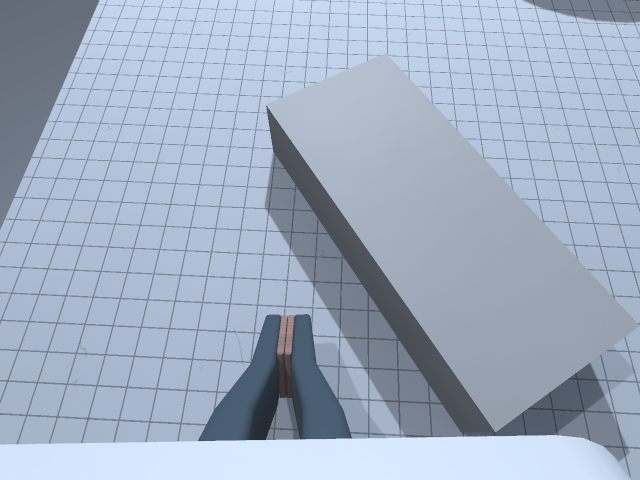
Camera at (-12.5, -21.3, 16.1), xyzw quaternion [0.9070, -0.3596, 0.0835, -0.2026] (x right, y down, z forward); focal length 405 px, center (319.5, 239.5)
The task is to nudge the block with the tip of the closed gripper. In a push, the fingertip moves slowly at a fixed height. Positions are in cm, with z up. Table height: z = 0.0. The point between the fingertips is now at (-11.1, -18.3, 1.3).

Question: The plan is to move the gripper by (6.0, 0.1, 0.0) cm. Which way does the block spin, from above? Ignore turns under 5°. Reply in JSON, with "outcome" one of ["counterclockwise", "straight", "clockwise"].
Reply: {"outcome": "straight"}
